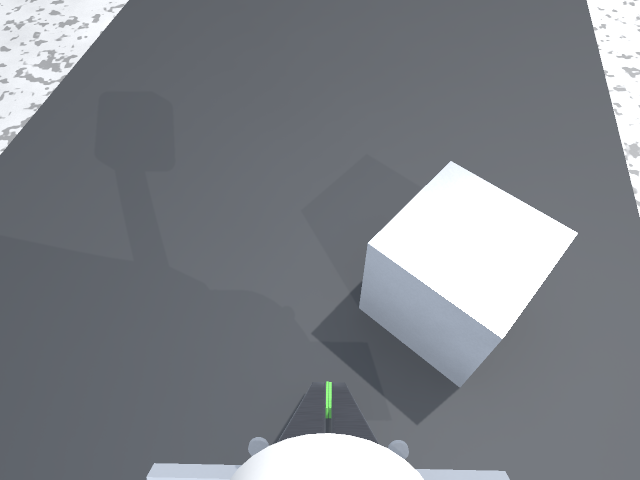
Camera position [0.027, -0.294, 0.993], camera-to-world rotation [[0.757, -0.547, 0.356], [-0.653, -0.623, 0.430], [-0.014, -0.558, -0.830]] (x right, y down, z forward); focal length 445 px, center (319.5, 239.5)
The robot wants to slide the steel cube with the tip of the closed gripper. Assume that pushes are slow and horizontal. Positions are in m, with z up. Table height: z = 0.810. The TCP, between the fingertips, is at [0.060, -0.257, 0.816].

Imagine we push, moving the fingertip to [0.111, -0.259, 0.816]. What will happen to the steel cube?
It slides along with almost no turn.

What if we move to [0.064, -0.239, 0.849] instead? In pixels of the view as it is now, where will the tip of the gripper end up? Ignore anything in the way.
[303, 314]
